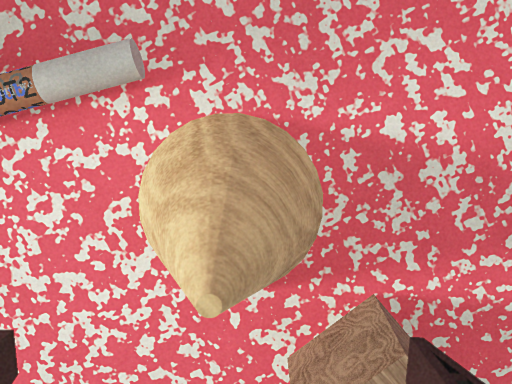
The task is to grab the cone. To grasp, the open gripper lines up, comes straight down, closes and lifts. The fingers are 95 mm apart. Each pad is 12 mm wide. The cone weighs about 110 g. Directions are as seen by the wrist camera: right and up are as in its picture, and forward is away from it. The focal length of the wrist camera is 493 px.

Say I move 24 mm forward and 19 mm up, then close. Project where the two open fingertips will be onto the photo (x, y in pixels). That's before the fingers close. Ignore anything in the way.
(56, 259) and (381, 265)

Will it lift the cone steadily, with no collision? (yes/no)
yes

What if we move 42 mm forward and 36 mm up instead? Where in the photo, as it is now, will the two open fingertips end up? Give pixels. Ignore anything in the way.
(78, 199) and (368, 204)

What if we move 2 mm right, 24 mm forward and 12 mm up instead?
(62, 284) and (388, 290)
